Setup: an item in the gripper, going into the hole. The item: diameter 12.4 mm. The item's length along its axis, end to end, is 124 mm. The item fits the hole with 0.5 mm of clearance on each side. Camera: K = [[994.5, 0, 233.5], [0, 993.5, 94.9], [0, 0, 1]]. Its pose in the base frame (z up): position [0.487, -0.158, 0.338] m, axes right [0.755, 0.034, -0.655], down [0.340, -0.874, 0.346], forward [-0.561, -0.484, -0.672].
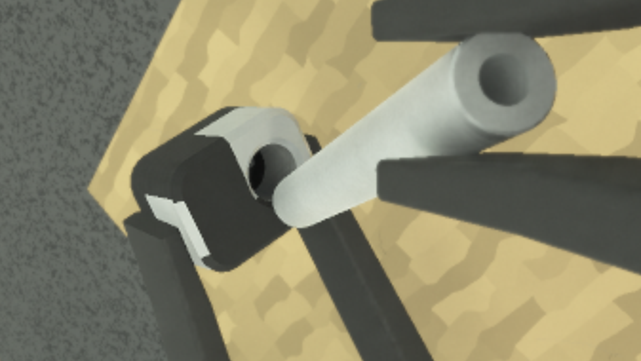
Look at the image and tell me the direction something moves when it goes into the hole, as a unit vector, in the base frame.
[-0.86, -0.44, -0.26]

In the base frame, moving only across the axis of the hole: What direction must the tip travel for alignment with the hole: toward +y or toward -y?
+y

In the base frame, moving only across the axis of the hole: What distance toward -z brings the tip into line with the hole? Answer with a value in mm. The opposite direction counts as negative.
-1.8

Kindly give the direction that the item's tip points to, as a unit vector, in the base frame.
[-0.56, -0.66, -0.50]

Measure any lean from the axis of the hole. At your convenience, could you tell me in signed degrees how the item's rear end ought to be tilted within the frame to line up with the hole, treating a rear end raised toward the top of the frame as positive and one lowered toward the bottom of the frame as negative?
-8°

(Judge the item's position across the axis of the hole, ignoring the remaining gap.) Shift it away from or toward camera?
Toward

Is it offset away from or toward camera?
Away

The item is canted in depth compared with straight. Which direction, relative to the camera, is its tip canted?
Away from the camera

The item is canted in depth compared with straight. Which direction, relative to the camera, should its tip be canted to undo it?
Toward the camera

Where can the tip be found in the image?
x=299, y=200

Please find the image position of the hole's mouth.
x=276, y=172

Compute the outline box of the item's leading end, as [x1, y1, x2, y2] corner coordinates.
[273, 174, 325, 227]

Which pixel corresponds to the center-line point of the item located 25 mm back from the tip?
x=321, y=187

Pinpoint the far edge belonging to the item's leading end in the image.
x=325, y=202

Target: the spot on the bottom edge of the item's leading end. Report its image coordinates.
x=296, y=227

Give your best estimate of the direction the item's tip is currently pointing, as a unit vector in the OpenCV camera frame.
[-0.12, 0.21, 0.97]

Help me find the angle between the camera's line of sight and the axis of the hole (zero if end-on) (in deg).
32 degrees

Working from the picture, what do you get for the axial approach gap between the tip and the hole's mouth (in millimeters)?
2.8 mm

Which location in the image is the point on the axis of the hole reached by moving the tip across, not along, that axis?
x=282, y=173

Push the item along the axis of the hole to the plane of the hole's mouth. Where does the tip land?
x=292, y=199

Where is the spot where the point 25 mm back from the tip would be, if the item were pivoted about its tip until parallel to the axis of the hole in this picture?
x=365, y=211
